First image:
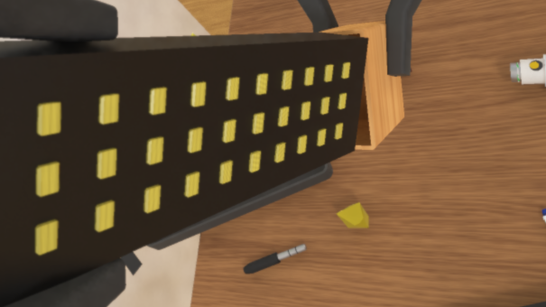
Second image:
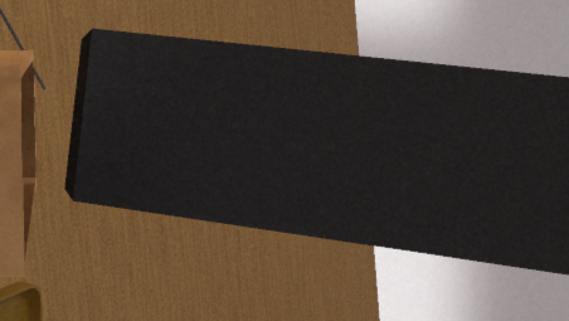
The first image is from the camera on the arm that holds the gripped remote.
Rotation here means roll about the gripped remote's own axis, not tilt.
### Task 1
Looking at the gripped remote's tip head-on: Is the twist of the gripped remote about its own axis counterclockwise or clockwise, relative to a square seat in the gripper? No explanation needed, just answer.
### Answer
Counterclockwise
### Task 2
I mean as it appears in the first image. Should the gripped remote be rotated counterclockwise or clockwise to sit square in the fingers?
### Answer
Counterclockwise
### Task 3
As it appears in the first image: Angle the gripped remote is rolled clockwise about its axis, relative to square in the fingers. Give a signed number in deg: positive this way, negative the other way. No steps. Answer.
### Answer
10
